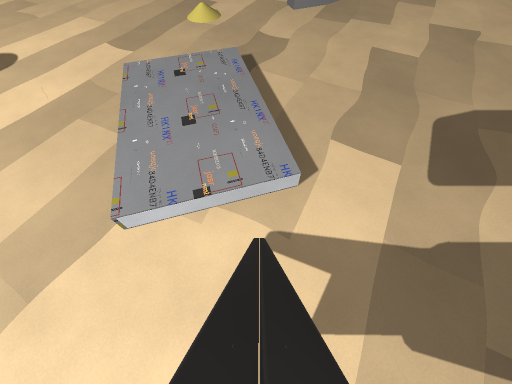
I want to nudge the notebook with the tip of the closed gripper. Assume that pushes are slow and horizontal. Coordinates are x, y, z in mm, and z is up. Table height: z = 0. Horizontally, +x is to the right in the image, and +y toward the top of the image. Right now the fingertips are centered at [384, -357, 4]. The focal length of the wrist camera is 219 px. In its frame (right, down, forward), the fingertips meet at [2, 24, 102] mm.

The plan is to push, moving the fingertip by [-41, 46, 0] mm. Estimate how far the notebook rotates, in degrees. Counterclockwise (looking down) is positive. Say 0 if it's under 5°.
-9
